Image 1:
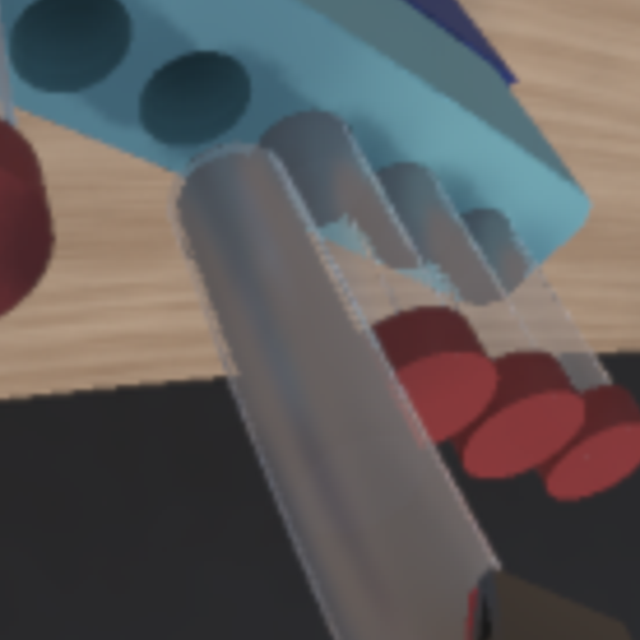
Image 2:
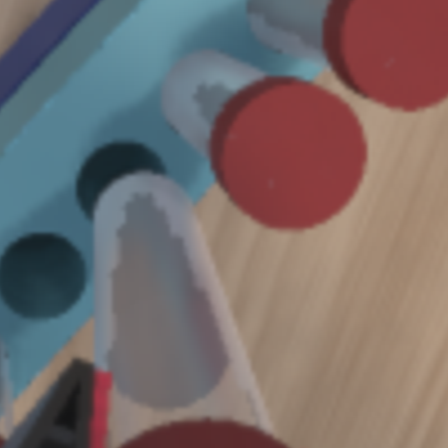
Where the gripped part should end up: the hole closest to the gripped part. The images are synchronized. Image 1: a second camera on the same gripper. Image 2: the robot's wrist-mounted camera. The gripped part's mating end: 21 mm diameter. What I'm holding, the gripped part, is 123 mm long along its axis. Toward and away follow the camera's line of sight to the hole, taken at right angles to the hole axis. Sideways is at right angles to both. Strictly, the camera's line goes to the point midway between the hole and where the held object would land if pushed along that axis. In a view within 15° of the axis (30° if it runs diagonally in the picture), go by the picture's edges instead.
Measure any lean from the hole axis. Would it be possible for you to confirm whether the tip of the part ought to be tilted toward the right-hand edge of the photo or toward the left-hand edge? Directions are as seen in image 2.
It ought to be tilted toward the left-hand edge.
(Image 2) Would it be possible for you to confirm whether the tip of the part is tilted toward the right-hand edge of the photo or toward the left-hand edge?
It is tilted toward the right-hand edge.
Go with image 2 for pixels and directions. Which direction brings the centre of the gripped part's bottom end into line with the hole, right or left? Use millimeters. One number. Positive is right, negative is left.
-0.2
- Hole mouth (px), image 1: (195, 100)
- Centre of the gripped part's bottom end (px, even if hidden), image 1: (226, 193)
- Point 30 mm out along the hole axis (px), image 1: (234, 198)
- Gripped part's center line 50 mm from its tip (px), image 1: (315, 390)
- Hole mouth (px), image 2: (122, 186)
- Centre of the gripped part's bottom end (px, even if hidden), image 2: (144, 221)
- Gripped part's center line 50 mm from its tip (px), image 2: (159, 308)
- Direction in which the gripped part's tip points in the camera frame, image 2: [-0.17, -0.37, 0.91]
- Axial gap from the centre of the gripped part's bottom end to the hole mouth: 27.5 mm
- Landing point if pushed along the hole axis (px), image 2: (125, 189)
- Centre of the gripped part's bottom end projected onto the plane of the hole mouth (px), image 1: (191, 103)
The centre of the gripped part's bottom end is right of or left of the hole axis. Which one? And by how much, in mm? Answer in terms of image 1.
Left, 0.9 mm
